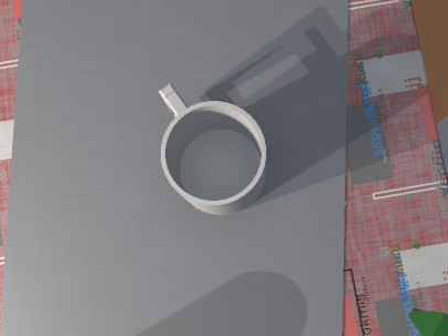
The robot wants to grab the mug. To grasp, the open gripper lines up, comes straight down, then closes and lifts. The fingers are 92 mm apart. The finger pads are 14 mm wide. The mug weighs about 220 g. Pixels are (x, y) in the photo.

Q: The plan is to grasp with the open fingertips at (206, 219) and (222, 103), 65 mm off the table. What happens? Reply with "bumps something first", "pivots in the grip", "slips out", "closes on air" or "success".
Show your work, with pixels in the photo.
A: Way in: clear.
The fingers overlap it by 26 mm from their tips.
Width at the pads: 78 mm
Once gripped, the pads press on it head-on.
Weight: about 220 g
Center of mass: (213, 157), 9 mm horizontally from the middle of where it's gripped
The pads can hold that.
Answer: success
